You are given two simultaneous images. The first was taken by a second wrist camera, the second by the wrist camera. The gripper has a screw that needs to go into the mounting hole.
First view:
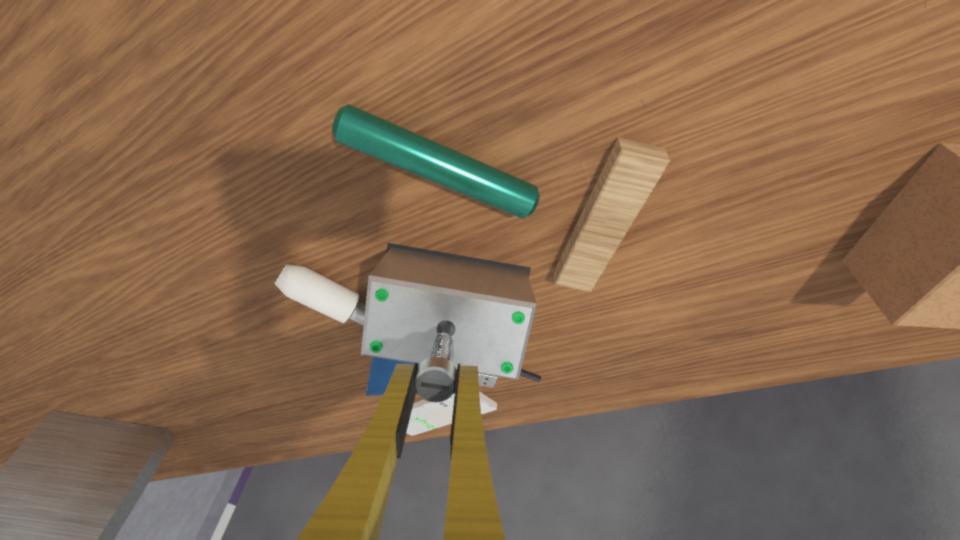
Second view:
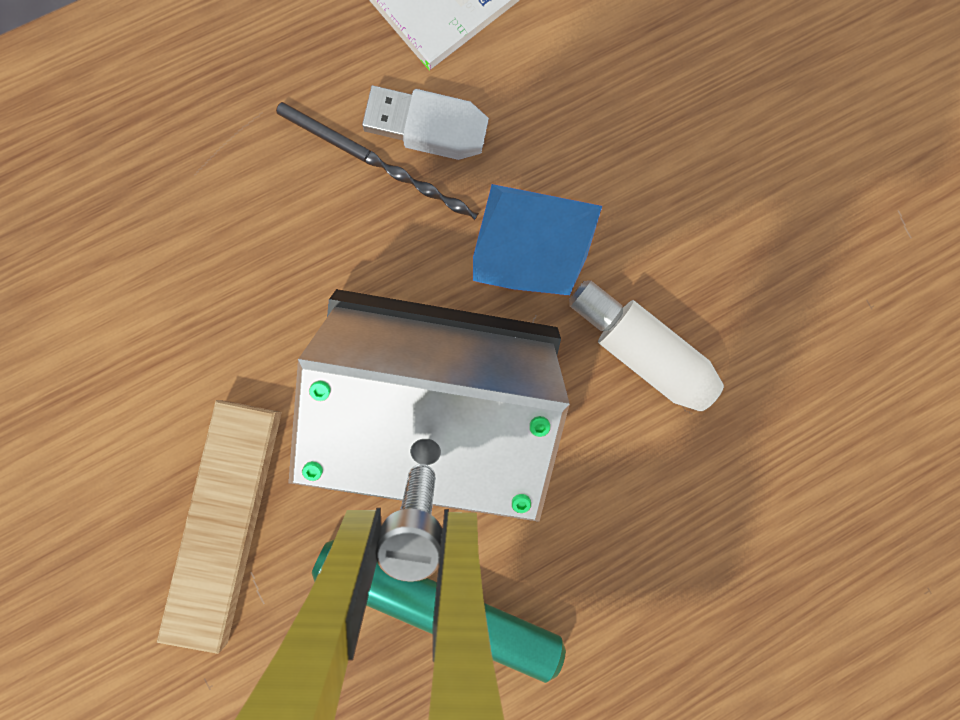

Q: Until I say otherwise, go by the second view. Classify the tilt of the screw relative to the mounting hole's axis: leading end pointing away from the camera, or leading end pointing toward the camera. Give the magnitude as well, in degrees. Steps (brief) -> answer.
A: Leading end at (421, 475)
20 mm back along its center line: (411, 536)
If it were straight, that would be at (411, 536)
The difference has a component of 0.5 px toward the camera
At about 4.59 px/mm, that's 0.5 / 4.59 = 0.1 mm
Its tail end leans asin(0.1 / 20) = 0° that way
Final answer: 0°
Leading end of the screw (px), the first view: (443, 340)
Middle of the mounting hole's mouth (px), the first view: (445, 329)
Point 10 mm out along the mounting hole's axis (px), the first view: (443, 342)
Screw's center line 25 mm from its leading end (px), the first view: (435, 384)
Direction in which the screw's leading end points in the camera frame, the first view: [0.01, -0.32, 0.95]
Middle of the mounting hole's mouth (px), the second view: (425, 451)
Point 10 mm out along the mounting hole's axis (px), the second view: (421, 476)
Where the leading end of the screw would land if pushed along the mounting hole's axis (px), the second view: (425, 453)
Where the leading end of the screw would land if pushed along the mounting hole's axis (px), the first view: (445, 328)
